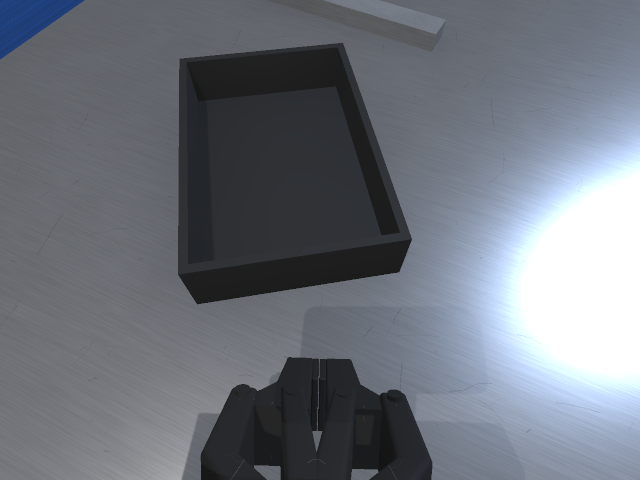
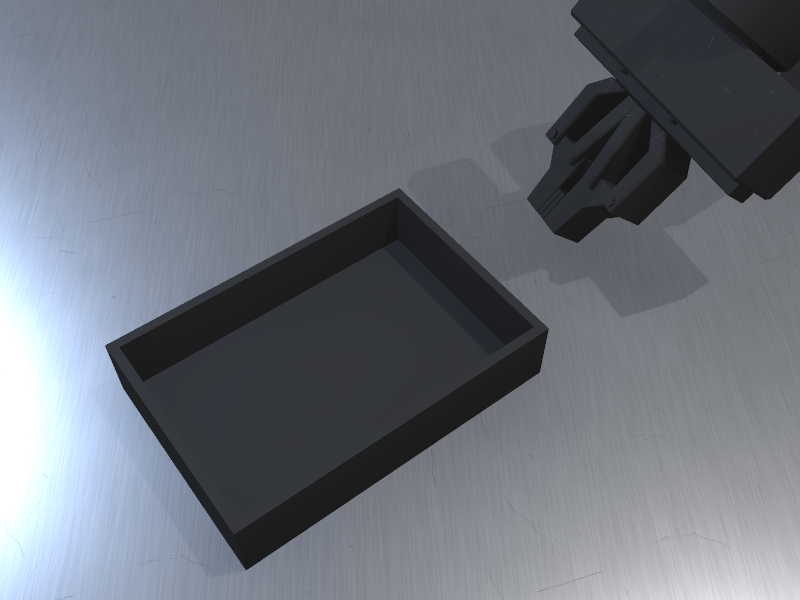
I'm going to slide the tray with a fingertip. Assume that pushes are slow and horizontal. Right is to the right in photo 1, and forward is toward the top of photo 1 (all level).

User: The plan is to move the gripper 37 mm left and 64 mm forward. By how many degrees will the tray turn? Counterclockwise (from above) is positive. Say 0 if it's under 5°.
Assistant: -14

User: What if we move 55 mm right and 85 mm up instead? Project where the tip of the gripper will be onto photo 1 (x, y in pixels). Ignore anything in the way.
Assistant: (612, 281)

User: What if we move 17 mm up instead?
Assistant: (319, 371)

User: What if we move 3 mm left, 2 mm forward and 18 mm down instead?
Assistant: (311, 388)
